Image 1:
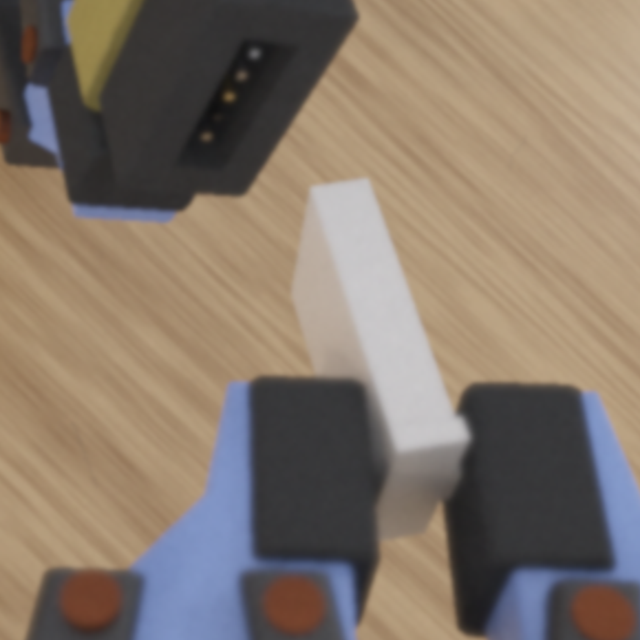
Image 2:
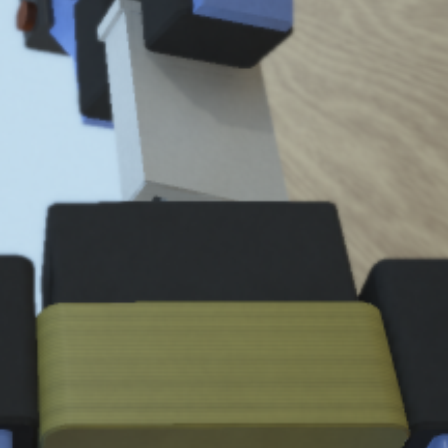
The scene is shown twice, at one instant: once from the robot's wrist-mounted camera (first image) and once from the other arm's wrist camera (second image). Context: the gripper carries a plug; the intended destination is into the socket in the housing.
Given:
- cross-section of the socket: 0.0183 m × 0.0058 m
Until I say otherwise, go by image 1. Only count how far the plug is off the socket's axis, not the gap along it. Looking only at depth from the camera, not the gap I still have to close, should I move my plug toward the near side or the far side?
Toward the near side.
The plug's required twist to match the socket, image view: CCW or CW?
CW
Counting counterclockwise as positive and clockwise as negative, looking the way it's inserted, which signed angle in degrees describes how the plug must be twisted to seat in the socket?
-20°
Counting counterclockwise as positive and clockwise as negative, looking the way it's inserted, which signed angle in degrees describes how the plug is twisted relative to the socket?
20°
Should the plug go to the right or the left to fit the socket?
It should go to the left.
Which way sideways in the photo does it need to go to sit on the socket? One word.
left
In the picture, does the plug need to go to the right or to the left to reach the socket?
It needs to go to the left.
